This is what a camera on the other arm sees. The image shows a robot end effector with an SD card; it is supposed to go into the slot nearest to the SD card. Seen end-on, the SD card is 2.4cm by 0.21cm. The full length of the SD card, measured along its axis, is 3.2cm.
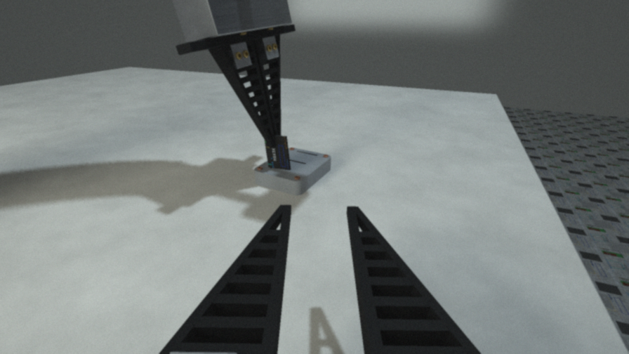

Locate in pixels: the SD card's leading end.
x=279, y=168

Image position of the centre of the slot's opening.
x=281, y=170

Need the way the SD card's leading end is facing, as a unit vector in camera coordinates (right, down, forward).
[0.08, 0.91, 0.41]

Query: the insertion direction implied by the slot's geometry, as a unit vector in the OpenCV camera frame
[0.00, 0.89, 0.45]

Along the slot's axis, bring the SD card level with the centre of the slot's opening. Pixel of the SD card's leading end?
x=279, y=169

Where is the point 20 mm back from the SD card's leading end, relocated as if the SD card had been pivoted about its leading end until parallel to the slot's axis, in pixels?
x=278, y=148

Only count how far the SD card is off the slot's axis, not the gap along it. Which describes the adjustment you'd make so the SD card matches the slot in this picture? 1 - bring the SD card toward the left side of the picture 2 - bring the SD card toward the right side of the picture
2

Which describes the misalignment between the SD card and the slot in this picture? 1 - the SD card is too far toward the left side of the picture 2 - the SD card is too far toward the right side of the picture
1

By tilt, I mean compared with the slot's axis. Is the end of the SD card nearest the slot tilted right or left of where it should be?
right

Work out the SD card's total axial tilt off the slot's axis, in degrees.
5
